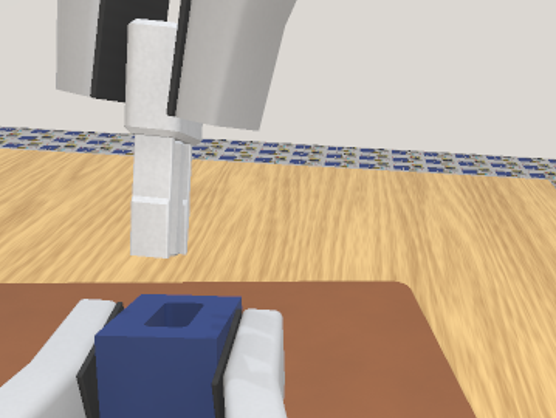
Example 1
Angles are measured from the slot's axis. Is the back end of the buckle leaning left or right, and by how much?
Right, 4.9°
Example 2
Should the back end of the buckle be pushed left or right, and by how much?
Left, 4.9°
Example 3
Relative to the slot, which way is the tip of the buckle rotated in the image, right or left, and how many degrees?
Left, 4.9 degrees
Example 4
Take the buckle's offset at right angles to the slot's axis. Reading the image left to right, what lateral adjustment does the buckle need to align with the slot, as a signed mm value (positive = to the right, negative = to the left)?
+2 mm
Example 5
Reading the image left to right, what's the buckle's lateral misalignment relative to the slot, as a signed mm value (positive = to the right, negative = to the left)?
-2 mm
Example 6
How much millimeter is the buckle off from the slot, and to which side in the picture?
2 mm to the left
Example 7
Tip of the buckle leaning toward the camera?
Yes
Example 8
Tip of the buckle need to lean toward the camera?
No
